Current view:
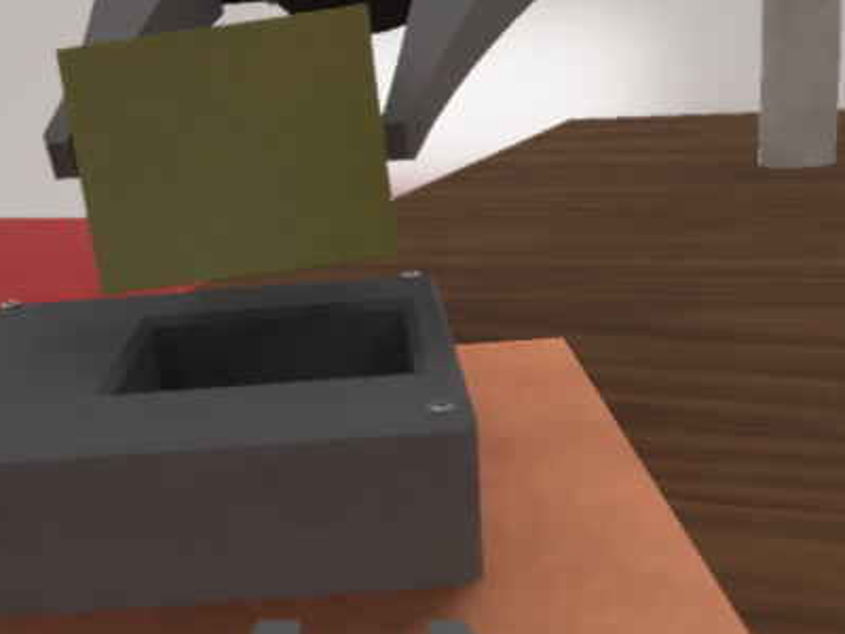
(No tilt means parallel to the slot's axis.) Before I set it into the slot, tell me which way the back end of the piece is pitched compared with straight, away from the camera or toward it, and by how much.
Away from the camera by 7°
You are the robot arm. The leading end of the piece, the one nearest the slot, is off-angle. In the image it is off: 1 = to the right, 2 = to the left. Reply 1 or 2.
1
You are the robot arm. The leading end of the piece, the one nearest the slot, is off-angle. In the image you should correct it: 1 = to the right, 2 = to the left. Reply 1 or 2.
2
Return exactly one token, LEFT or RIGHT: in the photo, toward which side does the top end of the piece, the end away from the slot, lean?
LEFT
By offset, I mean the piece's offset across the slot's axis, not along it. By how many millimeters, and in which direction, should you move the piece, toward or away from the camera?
5.6 mm toward the camera
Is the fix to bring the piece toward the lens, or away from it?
Toward the lens, 5.6 mm.
